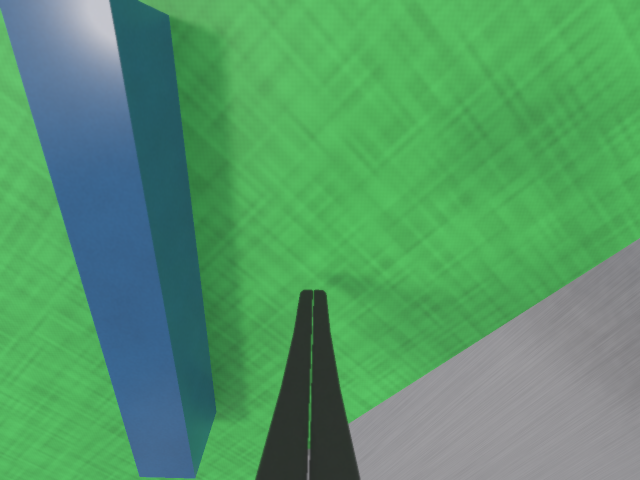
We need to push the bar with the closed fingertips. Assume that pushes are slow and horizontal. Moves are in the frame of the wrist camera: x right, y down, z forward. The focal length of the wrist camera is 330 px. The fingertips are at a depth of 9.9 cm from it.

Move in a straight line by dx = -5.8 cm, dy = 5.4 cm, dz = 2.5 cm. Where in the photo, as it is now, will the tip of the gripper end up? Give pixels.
[158, 426]

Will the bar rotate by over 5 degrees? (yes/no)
yes
